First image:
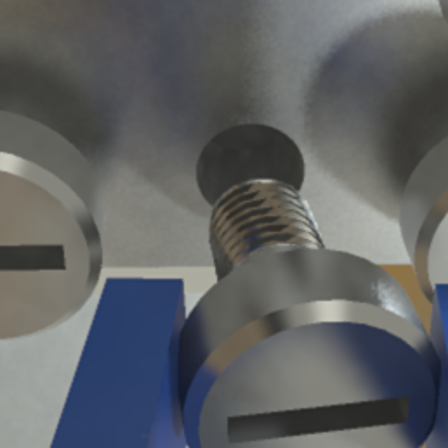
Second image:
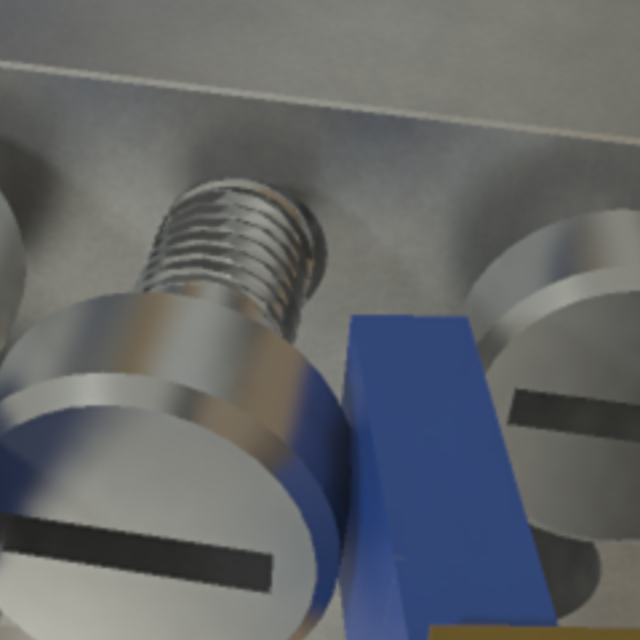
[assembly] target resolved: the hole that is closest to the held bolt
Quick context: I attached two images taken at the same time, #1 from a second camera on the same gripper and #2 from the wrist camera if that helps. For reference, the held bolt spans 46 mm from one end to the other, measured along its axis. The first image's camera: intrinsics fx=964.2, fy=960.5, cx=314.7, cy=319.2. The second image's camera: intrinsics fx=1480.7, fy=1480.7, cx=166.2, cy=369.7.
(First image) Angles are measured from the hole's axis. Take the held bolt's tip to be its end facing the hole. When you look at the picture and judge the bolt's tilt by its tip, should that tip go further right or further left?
The tip should go further right.
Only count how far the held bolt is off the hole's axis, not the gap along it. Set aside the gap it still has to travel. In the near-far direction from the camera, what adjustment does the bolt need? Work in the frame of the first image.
Move it nearer the camera.
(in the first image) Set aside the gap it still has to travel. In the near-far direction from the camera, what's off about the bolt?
It's too far from the camera.
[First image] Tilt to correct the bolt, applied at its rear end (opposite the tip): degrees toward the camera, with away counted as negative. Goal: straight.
-2°
